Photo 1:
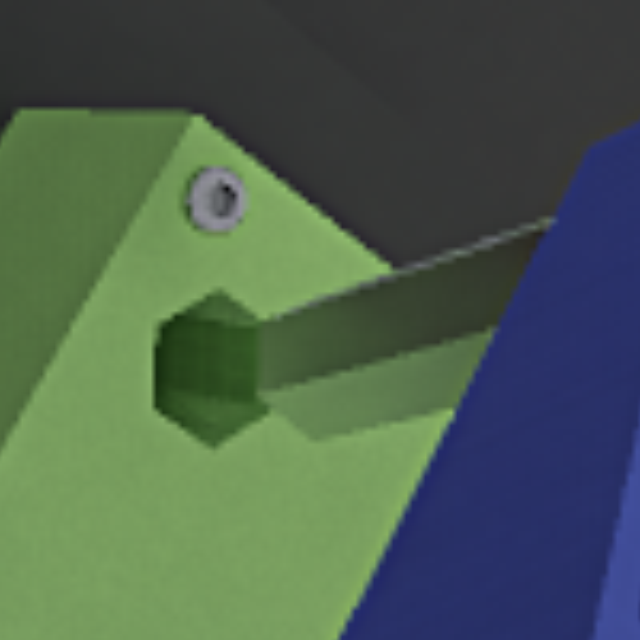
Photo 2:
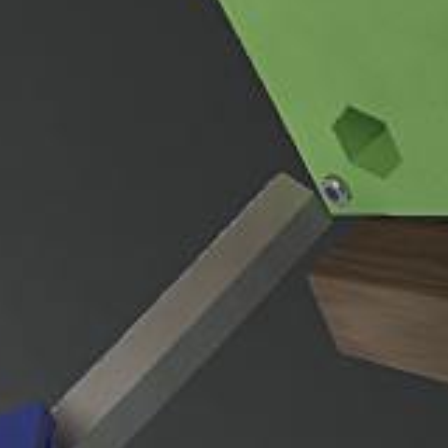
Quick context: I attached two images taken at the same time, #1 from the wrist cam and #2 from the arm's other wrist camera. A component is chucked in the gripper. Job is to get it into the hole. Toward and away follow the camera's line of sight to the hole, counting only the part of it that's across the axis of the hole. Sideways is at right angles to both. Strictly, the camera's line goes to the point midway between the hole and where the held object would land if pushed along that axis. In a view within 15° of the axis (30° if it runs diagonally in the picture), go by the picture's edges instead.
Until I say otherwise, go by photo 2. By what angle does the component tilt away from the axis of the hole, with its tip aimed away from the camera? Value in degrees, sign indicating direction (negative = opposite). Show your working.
If it were straight, the component would be seen about 58° from end-on
It's seen about 71° from end-on
Its rear end leans 71 - 58 = 13° away from the camera, so its tip points toward the camera
Final answer: -13

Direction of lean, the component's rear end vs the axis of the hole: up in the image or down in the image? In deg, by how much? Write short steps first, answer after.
Tip at (302, 200)
50 mm back along its center line: (79, 435)
If it were straight, that would be at (66, 406)
The difference has a component of 32.0 px down in the image
At about 7.01 px/mm, that's 32.0 / 7.01 = 4.6 mm
Its rear end leans asin(4.6 / 50) = 5° that way, so its tip points up in the image
Final answer: Down, 5°

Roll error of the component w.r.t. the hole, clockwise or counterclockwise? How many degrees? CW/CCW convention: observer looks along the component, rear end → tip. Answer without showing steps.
Clockwise, 8°

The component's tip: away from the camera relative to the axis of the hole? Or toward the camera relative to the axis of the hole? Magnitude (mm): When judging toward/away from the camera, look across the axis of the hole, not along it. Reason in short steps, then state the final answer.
Photo 2: tip at (302, 200), hole at (366, 143)
Photo 1: tip at (316, 368), hole at (215, 369)
Let g be the gap along the axis, d the offset away from photo 2's camera, and s the offset downward in photo 2
s ≈ -0.2 mm
In photo 2 it looks 13.5 mm out along the axis: 0.8 g + 0.6 d = 13.5
In photo 1 it looks -1.6 mm across the axis (down is positive): -1.0 d + 0.06 s = -1.6
Solving: g = 15.7 mm, d = 1.6 mm
Final answer: Away, 1.6 mm
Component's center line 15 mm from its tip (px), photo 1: (409, 342)
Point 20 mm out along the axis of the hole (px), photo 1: (341, 392)
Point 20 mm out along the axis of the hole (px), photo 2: (289, 213)
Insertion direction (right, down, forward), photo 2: [0.73, -0.56, 0.39]
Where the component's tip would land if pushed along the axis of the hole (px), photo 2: (361, 146)
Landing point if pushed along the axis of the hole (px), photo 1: (219, 351)
